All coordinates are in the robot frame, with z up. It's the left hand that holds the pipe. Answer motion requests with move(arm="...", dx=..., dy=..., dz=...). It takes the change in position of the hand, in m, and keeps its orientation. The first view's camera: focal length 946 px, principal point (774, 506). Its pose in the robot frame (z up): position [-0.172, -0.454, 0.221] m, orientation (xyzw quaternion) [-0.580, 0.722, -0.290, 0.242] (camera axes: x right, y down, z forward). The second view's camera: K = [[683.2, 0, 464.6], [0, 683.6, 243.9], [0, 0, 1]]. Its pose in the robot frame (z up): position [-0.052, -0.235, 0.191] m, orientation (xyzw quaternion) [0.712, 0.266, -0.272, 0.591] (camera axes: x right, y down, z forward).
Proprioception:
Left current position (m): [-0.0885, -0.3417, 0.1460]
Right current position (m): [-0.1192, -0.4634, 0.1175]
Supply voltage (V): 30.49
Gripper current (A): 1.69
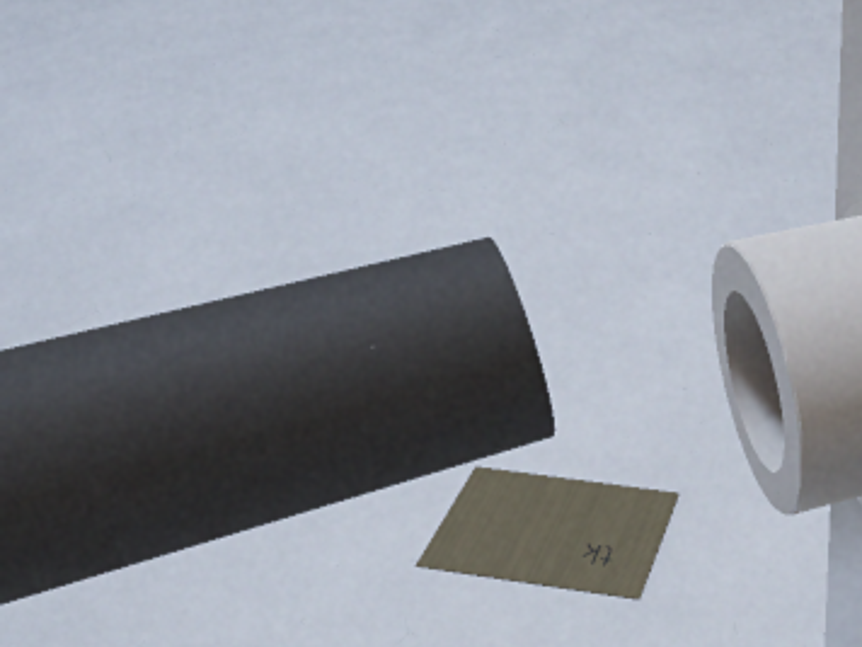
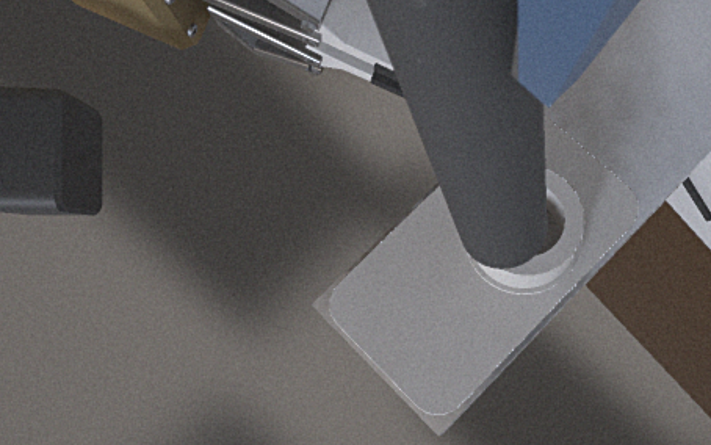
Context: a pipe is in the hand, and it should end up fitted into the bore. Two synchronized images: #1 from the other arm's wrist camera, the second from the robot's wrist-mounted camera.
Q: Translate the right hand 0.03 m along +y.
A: move(arm="right", dx=0.0000, dy=0.0300, dz=0.0000)
